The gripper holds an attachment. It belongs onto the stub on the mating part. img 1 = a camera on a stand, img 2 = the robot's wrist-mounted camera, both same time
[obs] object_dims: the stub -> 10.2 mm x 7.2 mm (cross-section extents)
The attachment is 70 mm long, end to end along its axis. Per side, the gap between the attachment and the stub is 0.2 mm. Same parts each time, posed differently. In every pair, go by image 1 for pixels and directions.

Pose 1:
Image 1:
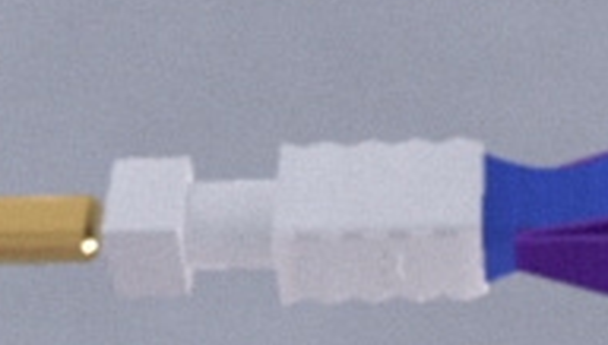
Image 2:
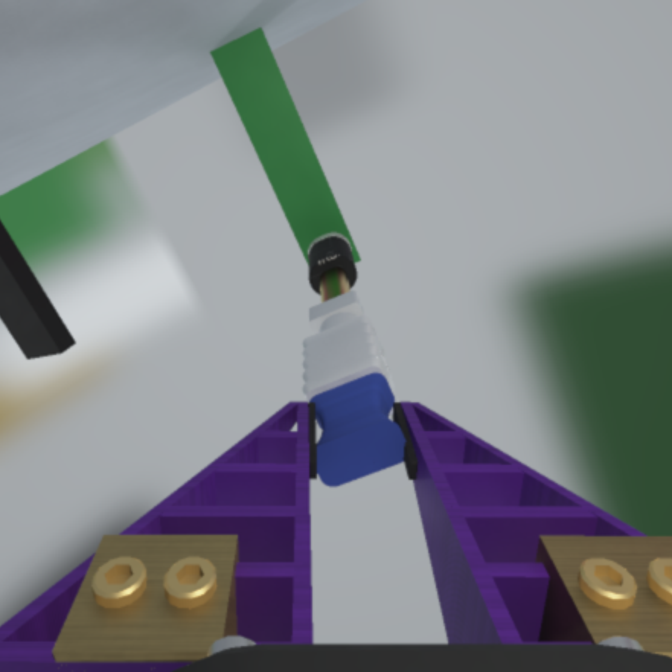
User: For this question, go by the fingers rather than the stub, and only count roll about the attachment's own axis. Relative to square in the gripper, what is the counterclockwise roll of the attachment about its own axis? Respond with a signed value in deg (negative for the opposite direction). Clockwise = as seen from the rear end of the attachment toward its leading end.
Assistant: +24

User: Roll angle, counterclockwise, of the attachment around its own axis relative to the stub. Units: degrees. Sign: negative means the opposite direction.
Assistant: 0

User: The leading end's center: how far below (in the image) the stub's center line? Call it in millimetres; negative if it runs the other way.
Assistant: 0

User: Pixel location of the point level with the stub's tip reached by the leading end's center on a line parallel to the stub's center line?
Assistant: (98, 227)

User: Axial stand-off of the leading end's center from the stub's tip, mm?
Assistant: 2 mm

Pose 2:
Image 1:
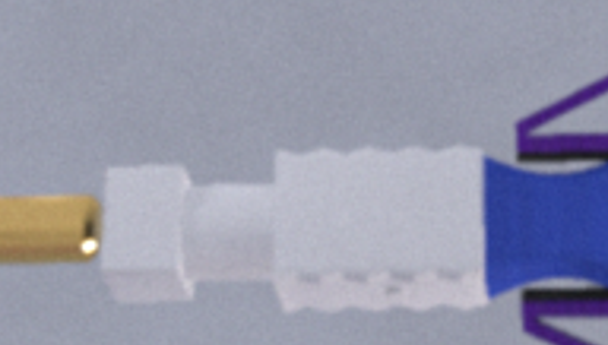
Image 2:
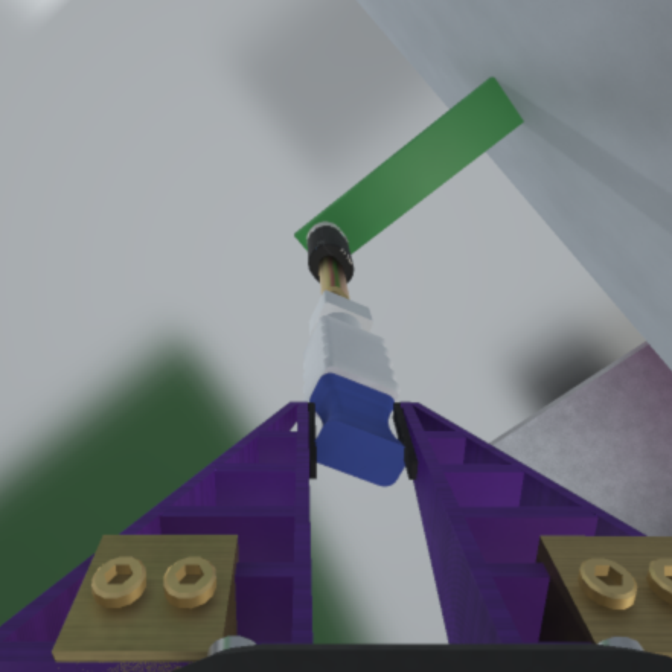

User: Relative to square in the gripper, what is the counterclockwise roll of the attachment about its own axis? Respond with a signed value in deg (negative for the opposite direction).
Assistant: -23

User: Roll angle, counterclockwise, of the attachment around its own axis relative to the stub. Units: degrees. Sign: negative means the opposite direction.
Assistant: +27

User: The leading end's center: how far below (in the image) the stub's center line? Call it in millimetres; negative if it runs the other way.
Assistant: +1

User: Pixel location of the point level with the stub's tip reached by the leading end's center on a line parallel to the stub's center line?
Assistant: (93, 235)

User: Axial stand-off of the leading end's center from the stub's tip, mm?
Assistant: 2 mm

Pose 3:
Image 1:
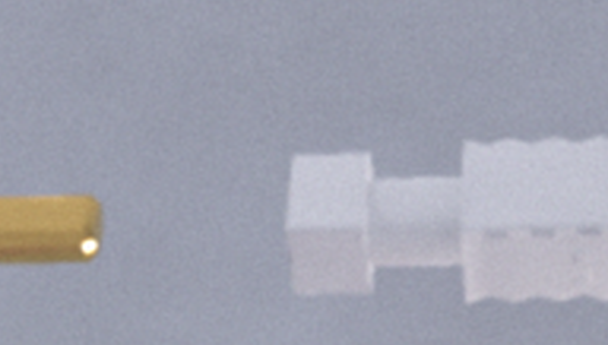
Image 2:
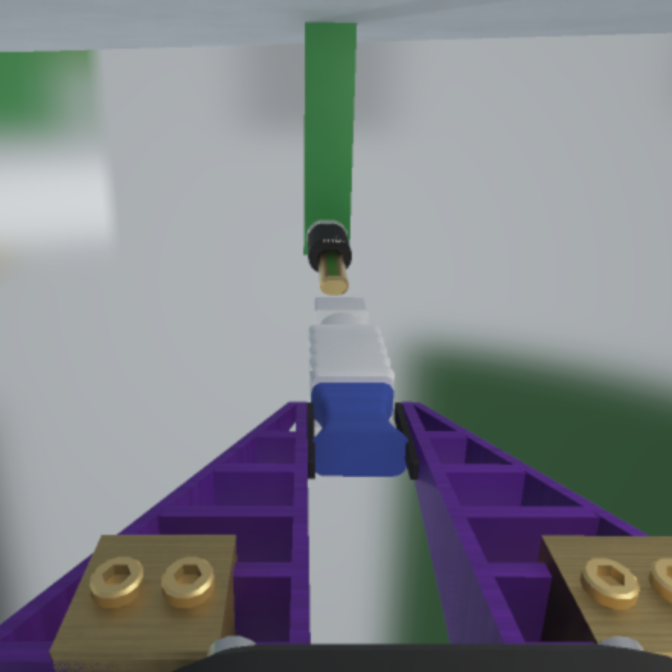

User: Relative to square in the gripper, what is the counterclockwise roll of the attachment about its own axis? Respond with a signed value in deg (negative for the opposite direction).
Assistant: 0

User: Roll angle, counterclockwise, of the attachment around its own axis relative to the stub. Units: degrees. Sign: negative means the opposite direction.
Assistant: 0

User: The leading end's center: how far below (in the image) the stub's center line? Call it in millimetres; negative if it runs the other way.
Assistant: 0

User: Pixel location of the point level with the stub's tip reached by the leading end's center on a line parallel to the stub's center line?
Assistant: (98, 228)

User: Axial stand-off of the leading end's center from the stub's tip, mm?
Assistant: 27 mm
